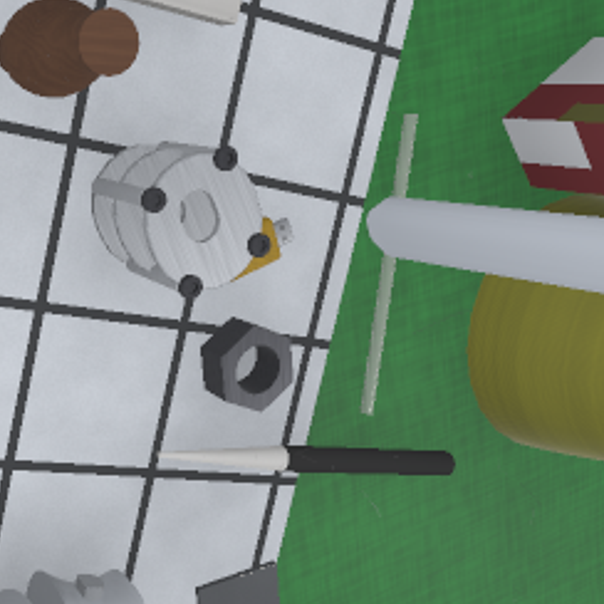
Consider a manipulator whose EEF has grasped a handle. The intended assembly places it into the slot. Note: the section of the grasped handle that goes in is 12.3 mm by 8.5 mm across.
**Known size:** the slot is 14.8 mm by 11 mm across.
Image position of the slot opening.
[199, 216]

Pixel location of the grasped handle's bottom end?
[377, 224]

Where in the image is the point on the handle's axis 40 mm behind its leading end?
[562, 250]

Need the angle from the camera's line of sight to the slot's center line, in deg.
31 degrees

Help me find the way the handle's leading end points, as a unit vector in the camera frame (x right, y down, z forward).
[-0.47, -0.16, 0.87]

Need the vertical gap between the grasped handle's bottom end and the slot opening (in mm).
68.0 mm

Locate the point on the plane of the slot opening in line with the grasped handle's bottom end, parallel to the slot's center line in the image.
[207, 189]

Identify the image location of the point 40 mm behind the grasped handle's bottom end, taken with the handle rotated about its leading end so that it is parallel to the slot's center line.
[542, 259]

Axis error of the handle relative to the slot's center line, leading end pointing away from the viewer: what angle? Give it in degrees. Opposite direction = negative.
-6

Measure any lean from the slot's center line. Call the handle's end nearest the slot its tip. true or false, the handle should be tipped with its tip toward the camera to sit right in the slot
false

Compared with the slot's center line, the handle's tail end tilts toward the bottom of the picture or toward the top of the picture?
Up

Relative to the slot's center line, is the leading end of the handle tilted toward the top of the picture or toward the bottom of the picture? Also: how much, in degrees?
Down, 3 degrees

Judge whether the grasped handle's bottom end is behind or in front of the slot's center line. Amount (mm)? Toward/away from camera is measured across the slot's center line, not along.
Behind, 0.3 mm

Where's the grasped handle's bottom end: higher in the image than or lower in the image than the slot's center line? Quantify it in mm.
Higher, 7.5 mm

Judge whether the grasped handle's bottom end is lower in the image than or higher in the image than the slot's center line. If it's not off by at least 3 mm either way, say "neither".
Higher
